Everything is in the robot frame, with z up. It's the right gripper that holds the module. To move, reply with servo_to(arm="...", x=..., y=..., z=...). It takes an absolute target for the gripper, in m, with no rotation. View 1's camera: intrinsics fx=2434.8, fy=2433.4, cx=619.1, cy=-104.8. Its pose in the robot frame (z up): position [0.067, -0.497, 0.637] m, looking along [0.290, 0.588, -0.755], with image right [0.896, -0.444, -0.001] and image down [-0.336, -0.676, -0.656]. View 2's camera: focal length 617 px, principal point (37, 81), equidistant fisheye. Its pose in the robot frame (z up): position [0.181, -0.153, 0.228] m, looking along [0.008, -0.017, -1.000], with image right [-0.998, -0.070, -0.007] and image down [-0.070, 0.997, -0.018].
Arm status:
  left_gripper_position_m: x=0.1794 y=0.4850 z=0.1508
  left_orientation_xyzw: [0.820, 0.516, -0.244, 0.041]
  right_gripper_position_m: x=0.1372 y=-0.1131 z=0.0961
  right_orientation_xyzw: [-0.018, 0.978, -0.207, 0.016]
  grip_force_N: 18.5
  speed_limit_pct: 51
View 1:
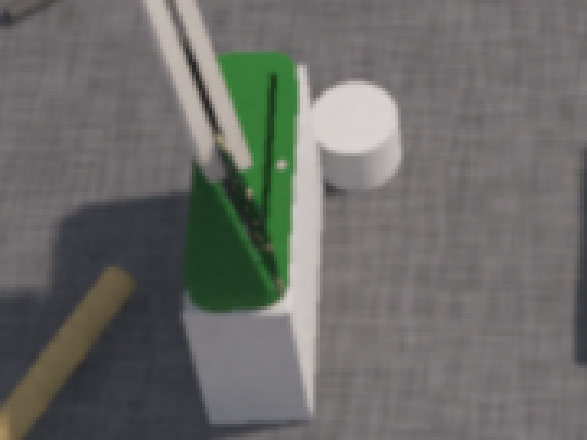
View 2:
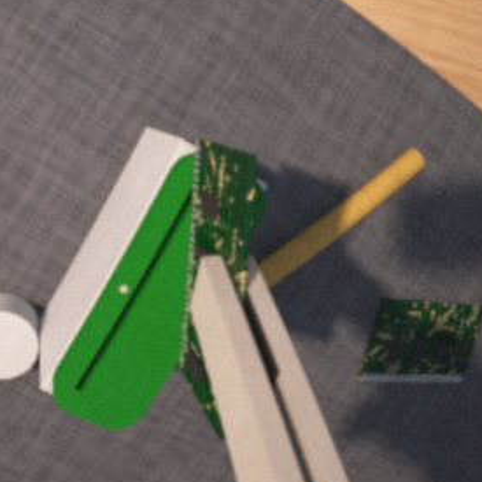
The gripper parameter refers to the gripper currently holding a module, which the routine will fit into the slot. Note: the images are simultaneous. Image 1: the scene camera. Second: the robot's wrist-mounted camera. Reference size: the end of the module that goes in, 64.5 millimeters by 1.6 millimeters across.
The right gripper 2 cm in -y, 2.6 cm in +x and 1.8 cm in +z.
servo_to(arm="right", x=0.1632, y=-0.1331, z=0.1141)

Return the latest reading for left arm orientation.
[0.820, 0.516, -0.244, 0.041]

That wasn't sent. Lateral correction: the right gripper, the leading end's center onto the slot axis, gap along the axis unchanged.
servo_to(arm="right", x=0.1506, y=-0.1015, z=0.0961)
